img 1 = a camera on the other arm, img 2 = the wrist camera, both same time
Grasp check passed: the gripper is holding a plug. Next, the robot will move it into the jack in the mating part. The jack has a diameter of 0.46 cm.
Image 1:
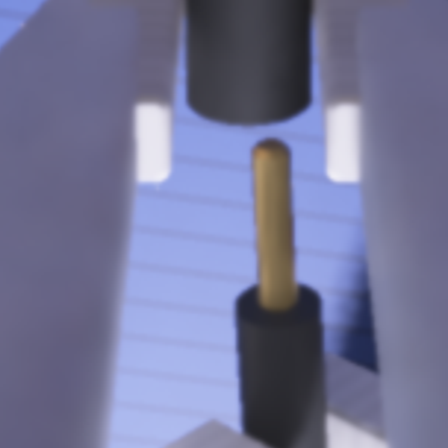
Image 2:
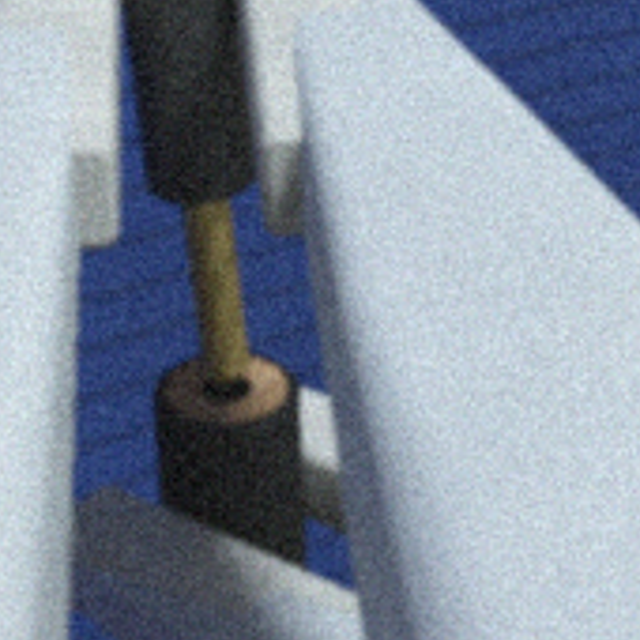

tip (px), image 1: (270, 144)
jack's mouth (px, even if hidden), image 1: (249, 102)
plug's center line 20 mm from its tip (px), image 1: (279, 320)
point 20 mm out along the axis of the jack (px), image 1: (250, 284)
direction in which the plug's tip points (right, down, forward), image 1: [-0.05, -0.95, -0.30]
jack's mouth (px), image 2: (226, 388)
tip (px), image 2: (226, 371)
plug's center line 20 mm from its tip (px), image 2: (198, 155)
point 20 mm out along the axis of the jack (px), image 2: (215, 177)
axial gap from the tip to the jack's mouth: 4 mm
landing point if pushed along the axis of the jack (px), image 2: (228, 408)
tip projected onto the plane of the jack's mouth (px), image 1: (270, 110)

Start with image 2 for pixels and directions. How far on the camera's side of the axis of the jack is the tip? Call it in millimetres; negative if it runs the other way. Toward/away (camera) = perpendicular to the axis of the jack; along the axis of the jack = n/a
3

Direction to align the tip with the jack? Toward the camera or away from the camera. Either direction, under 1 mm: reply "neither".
away

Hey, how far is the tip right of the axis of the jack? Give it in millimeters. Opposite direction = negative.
0

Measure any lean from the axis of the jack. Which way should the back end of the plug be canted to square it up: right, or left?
It should be canted right.

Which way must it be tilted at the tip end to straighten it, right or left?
left

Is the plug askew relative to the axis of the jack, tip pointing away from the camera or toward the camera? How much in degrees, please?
0°
